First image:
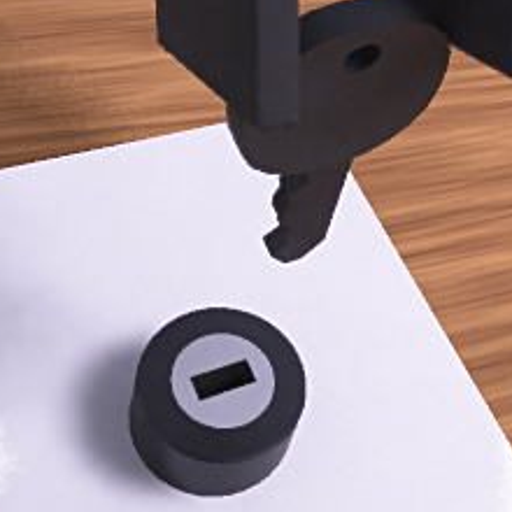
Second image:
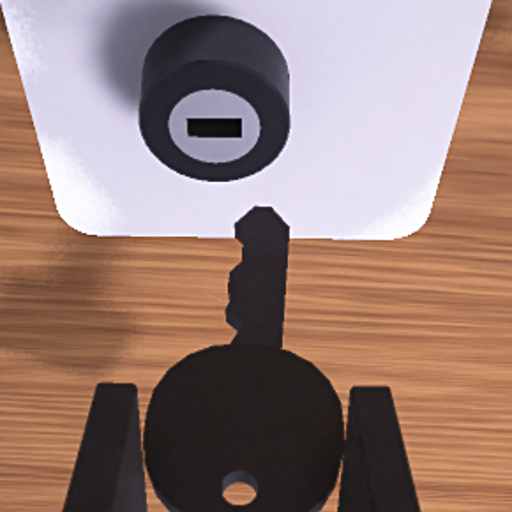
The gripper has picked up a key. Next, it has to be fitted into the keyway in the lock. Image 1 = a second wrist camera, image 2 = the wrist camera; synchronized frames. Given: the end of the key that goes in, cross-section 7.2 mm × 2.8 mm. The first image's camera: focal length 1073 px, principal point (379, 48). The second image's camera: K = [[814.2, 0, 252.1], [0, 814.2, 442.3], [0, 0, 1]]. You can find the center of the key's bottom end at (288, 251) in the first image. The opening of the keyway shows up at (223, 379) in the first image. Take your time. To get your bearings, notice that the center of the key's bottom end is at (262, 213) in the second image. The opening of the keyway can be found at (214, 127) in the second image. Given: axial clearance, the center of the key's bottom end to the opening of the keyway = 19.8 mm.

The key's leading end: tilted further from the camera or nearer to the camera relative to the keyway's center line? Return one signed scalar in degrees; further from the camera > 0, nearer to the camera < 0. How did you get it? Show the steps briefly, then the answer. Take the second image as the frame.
Leading end at (262, 213)
30 mm back along its center line: (245, 423)
If it were straight, that would be at (263, 415)
The difference has a component of 9.1 px further from the camera
At about 4.26 px/mm, that's 9.1 / 4.26 = 2.1 mm
Its back end leans asin(2.1 / 30) = 4° that way, so its leading end points nearer to the camera
=> -4
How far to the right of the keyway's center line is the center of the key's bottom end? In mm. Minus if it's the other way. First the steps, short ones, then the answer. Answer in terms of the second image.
Leading end at (262, 213), keyway at (214, 127)
Gap along the axis ≈ 19.8 mm
Pushed straight in, it lands at (262, 106)
Its miss has a component of 47.7 px to the right
Scale that way ≈ 7.0 px/mm
Offset = 47.7 / 7.0 = 6.8 mm
=> +6.8
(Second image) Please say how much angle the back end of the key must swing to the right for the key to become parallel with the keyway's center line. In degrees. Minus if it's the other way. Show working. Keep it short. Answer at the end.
Leading end at (262, 213)
30 mm back along its center line: (245, 423)
If it were straight, that would be at (263, 415)
The difference has a component of 17.4 px to the left
At about 8.78 px/mm, that's 17.4 / 8.78 = 2.0 mm
Its back end leans asin(2.0 / 30) = 4° that way, so its leading end points to the right
=> +4
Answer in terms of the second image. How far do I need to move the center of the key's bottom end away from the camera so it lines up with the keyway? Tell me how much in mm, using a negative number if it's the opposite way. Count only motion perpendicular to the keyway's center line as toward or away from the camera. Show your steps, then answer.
The second image: leading end at (262, 213), keyway at (214, 127)
The first image: leading end at (288, 251), keyway at (223, 379)
Let g be the gap along the axis, d the offset away from the second image's camera, and s the offset to the right in the second image
s ≈ 6.8 mm
In the second image it looks 10.0 mm out along the axis: 0.66 g + 0.75 d - 0.03 s = 10.0
In the first image it looks 16.2 mm out along the axis: 0.5 g - 0.7 d + 0.51 s = 16.2
Solving: g = 19.9 mm, d = -3.9 mm
=> +3.9
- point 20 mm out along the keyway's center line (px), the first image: (249, 292)
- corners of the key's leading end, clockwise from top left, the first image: (276, 244), (292, 239), (301, 258), (285, 263)
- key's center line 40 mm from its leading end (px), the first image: (356, 34)
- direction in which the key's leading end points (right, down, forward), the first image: [-0.22, 0.65, 0.73]
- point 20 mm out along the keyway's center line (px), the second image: (210, 234)
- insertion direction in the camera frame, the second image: [0.00, -0.89, 0.46]
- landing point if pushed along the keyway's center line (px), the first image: (260, 338)
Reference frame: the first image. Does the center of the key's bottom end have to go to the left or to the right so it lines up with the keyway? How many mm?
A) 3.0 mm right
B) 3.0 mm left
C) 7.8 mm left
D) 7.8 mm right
B
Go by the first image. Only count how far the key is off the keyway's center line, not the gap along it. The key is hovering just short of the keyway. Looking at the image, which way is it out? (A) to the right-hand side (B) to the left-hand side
A
